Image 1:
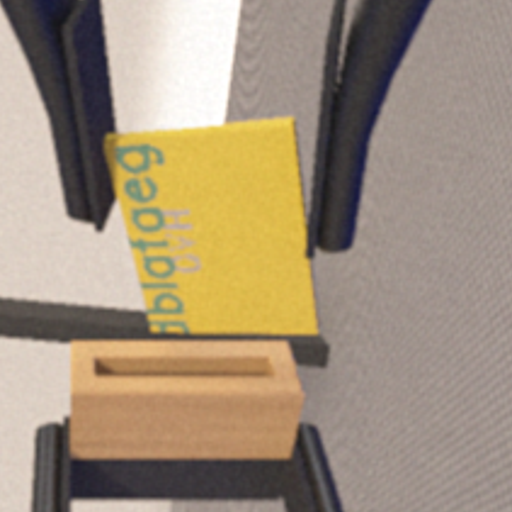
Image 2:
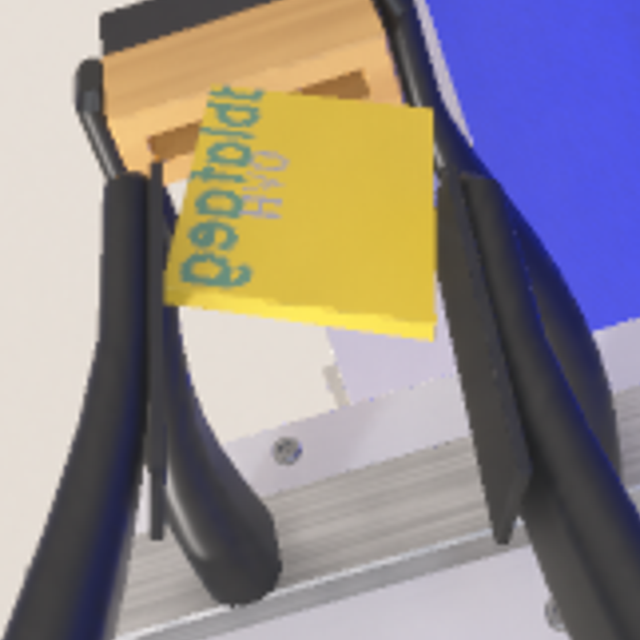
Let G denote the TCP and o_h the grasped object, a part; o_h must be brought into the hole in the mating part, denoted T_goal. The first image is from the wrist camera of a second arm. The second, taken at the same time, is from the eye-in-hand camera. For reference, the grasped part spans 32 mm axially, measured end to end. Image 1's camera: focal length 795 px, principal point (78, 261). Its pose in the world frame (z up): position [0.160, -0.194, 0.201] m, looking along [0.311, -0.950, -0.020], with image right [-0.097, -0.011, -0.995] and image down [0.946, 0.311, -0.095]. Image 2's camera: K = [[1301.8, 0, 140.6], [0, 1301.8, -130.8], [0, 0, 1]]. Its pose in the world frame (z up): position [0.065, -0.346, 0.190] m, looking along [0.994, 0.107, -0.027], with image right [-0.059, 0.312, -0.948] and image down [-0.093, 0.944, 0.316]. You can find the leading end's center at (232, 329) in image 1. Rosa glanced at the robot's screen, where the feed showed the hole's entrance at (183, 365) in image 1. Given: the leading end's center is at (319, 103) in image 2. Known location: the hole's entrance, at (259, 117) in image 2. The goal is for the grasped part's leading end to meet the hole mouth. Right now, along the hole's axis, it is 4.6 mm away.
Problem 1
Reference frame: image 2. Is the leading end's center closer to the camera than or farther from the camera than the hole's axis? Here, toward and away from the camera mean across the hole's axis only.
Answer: Closer
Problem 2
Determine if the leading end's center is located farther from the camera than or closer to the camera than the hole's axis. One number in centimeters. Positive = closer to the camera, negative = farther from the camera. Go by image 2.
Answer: 0.30
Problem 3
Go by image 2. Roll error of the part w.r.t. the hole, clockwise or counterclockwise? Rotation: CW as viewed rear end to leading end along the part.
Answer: Clockwise
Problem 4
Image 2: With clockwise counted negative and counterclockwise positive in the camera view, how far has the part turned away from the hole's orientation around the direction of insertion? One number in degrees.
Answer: -19°
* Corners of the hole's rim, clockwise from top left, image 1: (94, 356), (269, 356), (274, 375), (95, 375)
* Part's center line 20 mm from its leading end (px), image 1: (210, 211)
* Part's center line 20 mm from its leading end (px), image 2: (306, 224)
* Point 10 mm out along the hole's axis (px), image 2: (273, 172)
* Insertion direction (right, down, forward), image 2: [-0.07, -0.41, 0.91]
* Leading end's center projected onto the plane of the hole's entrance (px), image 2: (311, 79)
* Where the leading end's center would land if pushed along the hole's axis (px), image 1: (229, 352)
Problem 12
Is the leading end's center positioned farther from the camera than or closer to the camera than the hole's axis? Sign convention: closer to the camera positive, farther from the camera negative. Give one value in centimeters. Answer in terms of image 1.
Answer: -0.42
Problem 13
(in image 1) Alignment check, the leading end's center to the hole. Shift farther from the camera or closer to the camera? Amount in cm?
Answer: 0.42 cm closer
